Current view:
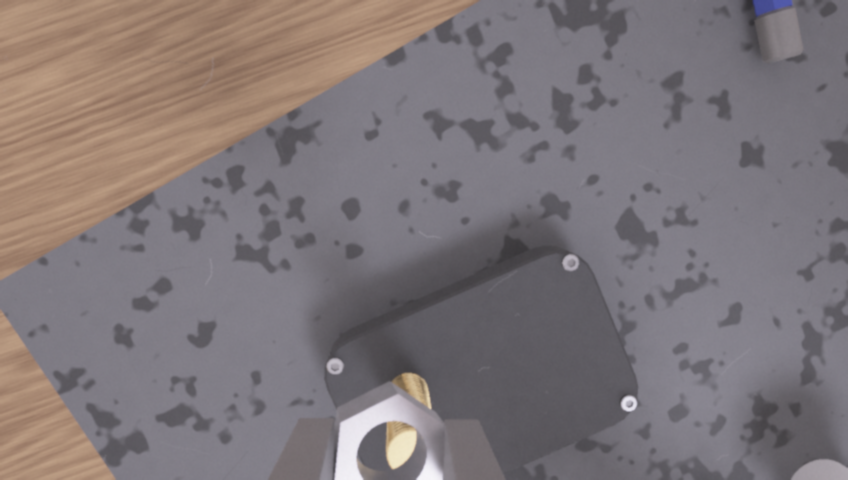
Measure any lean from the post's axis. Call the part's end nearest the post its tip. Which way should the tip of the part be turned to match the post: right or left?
Right
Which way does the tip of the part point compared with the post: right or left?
Left
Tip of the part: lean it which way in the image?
Right
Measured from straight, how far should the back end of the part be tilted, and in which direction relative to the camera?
5°, away from the camera
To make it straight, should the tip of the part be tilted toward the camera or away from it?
The tip should be tilted 5° toward the camera.
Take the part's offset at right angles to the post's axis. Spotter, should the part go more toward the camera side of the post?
No
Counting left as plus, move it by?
-5.8 mm
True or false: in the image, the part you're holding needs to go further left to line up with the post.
False
